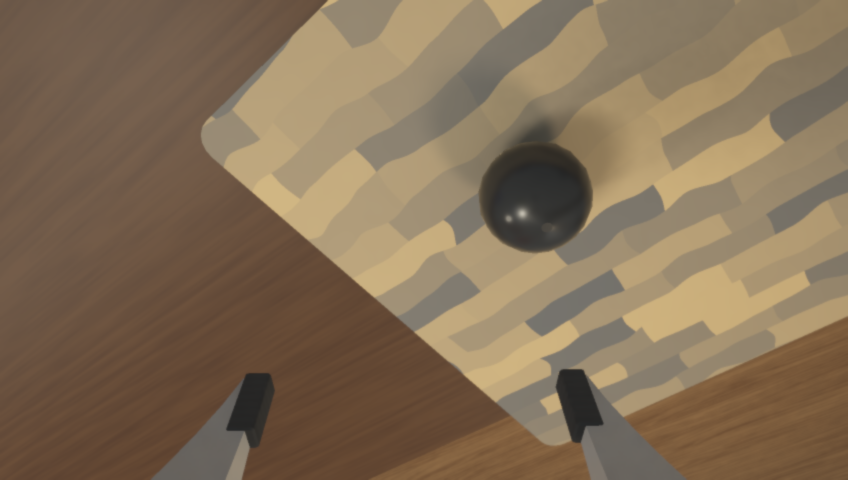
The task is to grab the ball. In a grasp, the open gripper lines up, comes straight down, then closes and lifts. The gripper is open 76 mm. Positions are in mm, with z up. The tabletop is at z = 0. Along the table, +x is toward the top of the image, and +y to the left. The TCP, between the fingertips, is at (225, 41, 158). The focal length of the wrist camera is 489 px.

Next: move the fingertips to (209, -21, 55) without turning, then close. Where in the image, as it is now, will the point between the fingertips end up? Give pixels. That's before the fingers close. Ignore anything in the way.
(548, 225)

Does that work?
No

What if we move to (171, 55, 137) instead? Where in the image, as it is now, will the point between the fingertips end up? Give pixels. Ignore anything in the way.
(378, 432)

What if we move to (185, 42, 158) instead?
(411, 465)

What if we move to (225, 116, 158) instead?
(133, 384)

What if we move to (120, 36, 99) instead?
(425, 427)
